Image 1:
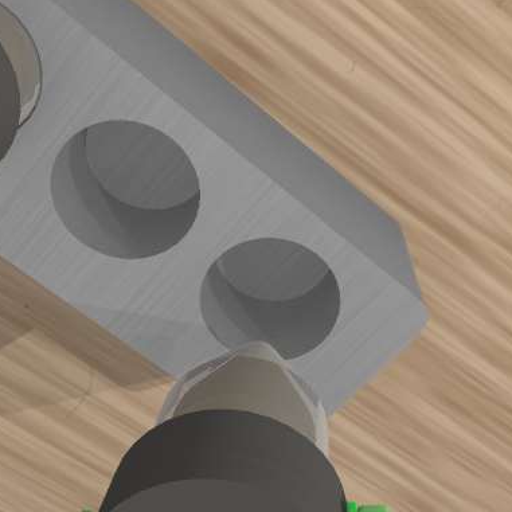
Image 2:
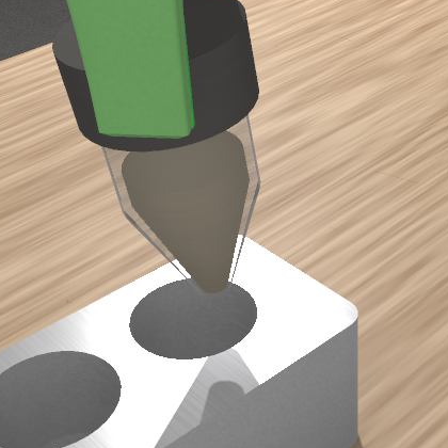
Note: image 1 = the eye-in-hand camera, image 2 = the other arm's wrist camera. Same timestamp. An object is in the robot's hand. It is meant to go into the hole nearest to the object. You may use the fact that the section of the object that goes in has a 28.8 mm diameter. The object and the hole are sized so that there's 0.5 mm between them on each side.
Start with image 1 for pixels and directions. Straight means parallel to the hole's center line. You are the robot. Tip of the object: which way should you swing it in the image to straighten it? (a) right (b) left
b
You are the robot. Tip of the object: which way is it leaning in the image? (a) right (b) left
a
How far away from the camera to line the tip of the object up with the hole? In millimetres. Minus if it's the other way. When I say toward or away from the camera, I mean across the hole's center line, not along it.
-6.7
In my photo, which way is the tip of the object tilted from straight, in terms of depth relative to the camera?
Away from the camera
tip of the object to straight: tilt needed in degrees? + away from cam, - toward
-4°
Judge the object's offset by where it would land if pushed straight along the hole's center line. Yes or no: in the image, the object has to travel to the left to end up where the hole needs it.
No
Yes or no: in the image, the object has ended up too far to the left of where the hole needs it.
Yes
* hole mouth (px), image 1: (270, 301)
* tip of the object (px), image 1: (258, 356)
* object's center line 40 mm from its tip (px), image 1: (233, 487)
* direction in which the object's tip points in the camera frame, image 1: [0.04, -0.28, 0.96]
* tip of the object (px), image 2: (215, 287)
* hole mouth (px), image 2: (193, 316)
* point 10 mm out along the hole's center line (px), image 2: (188, 282)
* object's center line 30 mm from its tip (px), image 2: (186, 173)
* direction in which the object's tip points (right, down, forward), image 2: [0.10, 0.74, 0.67]
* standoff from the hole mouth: 10.6 mm
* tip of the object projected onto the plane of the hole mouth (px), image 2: (219, 323)
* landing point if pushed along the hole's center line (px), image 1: (260, 328)
